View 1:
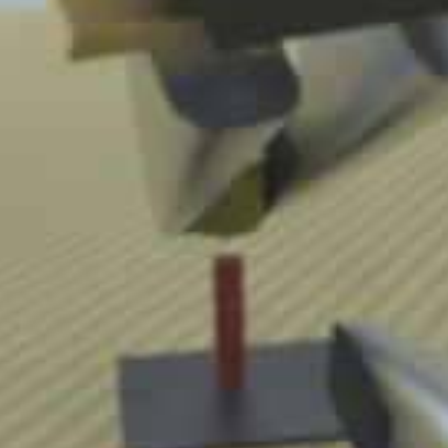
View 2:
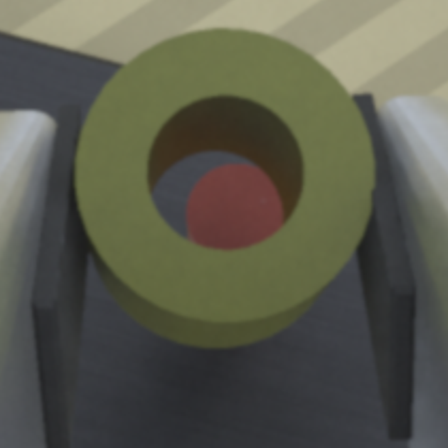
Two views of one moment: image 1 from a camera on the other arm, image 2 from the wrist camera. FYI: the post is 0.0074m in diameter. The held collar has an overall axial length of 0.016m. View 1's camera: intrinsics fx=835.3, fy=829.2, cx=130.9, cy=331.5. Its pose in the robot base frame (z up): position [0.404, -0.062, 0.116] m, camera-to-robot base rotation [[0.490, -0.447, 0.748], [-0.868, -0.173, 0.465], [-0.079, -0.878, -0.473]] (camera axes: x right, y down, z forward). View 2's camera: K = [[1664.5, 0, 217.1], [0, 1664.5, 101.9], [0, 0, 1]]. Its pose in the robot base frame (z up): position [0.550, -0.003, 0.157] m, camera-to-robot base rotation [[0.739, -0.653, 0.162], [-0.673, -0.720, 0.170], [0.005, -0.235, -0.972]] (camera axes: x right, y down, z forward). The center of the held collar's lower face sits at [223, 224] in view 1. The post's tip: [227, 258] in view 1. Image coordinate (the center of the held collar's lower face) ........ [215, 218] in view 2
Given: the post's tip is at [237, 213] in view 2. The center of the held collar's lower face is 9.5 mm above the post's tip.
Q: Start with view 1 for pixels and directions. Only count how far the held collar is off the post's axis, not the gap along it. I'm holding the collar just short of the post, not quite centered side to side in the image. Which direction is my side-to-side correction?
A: Rightward.
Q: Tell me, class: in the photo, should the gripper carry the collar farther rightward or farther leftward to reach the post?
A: It should carry it farther rightward.
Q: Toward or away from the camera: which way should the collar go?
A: Away from the camera
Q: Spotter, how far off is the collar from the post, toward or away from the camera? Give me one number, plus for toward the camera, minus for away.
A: +2.4 mm
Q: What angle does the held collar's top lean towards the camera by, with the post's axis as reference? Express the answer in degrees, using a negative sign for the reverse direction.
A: -1
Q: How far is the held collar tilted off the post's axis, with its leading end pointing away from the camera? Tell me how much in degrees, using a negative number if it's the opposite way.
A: -1
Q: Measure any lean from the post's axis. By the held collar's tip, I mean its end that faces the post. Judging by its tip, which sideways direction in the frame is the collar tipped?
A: Left
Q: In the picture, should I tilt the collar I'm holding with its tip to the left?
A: No
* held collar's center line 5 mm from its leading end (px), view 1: [223, 203]
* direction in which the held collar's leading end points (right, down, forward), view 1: [0.05, 0.89, 0.46]
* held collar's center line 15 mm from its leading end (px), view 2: [225, 174]
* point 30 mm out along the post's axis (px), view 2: [246, 120]
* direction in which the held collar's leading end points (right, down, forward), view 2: [-0.04, 0.24, 0.97]
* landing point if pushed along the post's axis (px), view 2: [214, 240]
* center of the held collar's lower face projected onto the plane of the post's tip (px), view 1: [224, 263]
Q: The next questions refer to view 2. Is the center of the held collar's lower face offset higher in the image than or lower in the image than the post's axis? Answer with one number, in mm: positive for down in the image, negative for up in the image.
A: 1.9
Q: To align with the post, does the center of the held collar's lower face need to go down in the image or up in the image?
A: up
